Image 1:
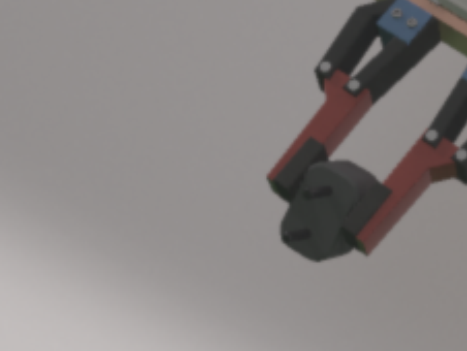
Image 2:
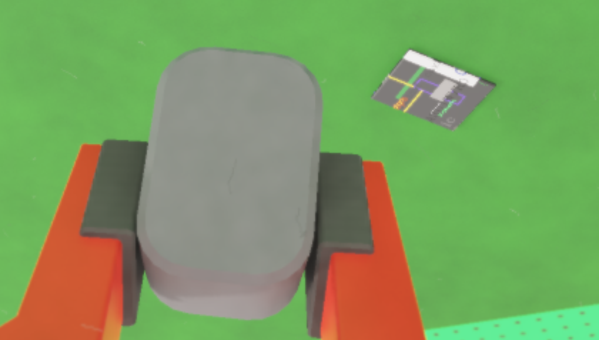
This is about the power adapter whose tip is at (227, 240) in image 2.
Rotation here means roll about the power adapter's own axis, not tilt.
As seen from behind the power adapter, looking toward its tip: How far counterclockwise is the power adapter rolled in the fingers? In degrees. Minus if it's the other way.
-3
